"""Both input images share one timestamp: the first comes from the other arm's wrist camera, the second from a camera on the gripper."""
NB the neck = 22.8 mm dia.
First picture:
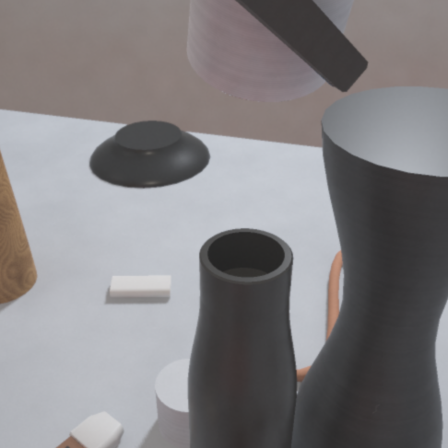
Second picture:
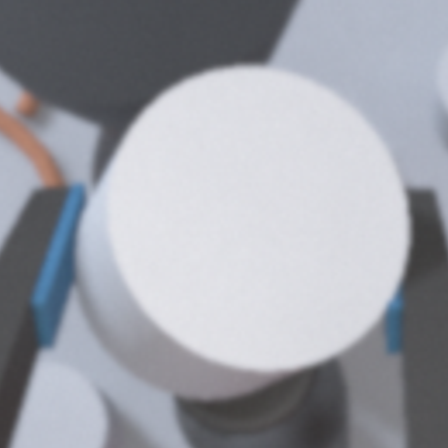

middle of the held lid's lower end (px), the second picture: (203, 268)
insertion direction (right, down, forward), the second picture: [0.00, 0.32, 0.95]
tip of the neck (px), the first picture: (245, 253)
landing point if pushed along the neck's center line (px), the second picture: (239, 345)
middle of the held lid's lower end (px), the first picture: (259, 54)
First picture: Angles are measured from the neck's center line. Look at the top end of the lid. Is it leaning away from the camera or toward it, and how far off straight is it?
Toward the camera, 17.9 degrees
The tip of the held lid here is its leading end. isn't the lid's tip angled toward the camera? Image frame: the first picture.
no
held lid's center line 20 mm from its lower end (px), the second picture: (250, 226)
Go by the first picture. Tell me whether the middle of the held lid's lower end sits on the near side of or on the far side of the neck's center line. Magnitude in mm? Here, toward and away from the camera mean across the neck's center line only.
far side, 0.6 mm
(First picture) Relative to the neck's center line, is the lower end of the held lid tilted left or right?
left
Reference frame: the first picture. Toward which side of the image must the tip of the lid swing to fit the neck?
Right
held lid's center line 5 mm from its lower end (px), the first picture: (263, 32)
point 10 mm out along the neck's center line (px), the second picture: (233, 344)
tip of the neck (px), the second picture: (239, 356)
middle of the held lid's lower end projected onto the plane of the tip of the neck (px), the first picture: (251, 252)
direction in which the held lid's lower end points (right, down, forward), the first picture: [-0.04, 0.59, 0.81]
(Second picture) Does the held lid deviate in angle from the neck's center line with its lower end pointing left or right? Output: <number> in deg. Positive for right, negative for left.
-19.2
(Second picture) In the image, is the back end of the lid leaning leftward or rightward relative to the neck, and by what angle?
Rightward, 19.2°
